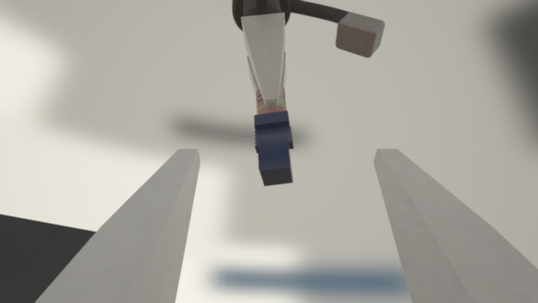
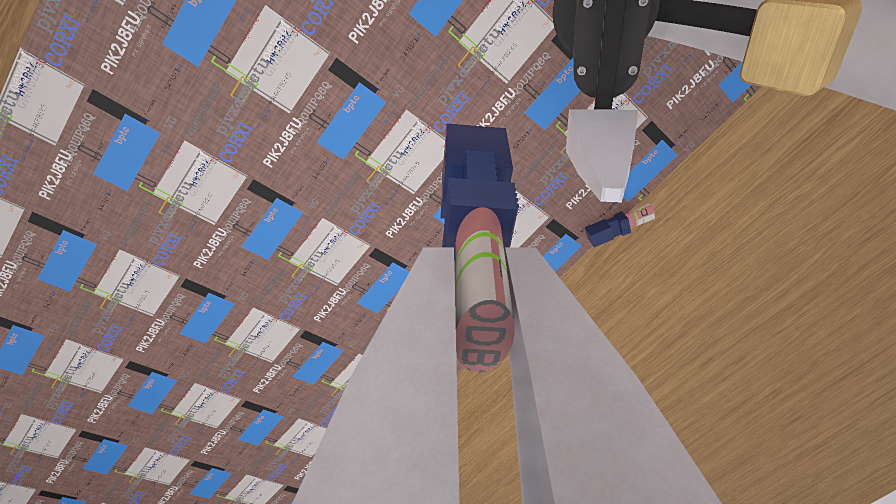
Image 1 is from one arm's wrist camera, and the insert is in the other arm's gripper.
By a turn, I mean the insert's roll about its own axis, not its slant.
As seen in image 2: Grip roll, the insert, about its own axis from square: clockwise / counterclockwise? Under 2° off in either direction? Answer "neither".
clockwise

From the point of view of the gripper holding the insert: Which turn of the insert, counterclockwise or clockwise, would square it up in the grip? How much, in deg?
counterclockwise, 5°

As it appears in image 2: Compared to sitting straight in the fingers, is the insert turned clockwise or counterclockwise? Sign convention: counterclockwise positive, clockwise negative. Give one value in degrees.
-5
